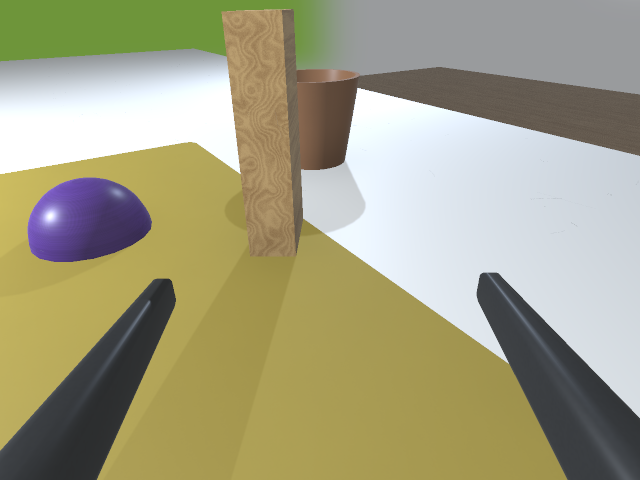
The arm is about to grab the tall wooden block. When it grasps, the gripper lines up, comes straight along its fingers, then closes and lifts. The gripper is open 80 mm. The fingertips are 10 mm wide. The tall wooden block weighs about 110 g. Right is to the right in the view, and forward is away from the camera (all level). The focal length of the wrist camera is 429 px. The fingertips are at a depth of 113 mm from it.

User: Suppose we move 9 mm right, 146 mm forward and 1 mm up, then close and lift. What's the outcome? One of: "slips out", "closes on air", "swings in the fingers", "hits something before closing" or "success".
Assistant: hits something before closing

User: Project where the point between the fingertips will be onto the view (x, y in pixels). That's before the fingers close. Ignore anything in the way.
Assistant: [337, 134]

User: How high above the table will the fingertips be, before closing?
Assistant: 65 mm

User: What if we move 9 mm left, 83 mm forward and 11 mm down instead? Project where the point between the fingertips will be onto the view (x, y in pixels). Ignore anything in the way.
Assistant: [303, 200]
